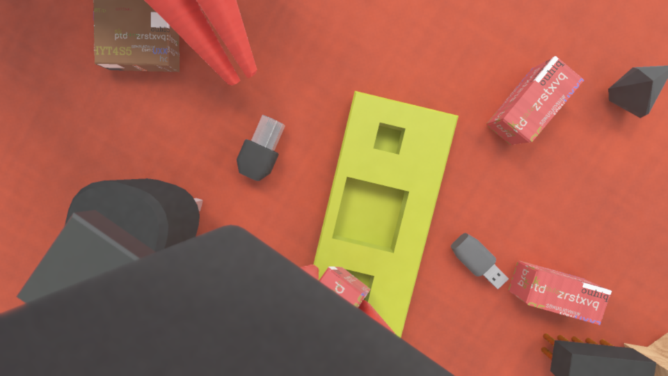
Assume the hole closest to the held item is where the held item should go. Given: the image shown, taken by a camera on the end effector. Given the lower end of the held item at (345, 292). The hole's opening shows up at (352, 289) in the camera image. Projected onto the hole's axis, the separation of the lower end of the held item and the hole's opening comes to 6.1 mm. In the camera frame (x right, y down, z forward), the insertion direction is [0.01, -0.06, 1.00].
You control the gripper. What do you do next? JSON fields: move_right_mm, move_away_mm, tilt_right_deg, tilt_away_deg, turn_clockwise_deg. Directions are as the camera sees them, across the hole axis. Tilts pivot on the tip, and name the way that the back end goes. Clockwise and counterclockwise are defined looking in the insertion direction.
{"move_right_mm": 3.4, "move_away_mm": 0.9, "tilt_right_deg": 7, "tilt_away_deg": 18, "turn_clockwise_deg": -22}
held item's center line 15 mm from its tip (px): (341, 295)
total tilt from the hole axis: 20 degrees
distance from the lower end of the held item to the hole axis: 3.5 mm
